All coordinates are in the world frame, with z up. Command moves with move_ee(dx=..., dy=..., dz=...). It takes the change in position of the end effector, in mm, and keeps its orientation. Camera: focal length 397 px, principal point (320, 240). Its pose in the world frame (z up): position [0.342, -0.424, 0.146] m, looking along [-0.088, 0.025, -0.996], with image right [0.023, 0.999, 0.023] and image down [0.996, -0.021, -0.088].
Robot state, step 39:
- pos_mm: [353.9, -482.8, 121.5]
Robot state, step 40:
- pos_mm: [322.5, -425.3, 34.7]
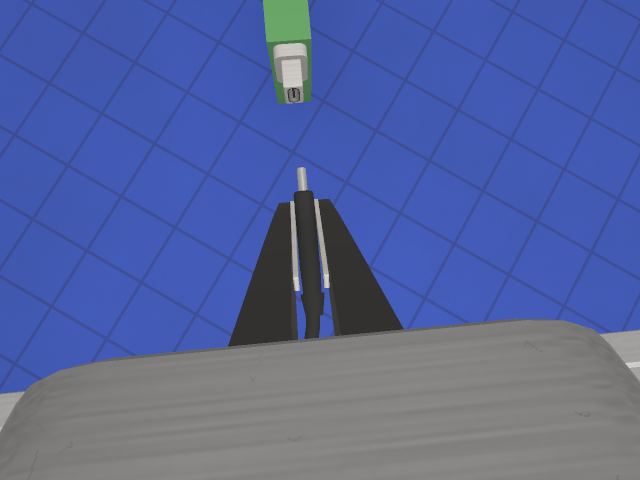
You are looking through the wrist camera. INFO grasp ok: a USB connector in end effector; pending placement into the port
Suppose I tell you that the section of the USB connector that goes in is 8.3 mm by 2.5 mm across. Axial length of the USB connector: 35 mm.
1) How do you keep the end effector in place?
move_ee(dx=0.0, dy=0.0, dz=0.0)
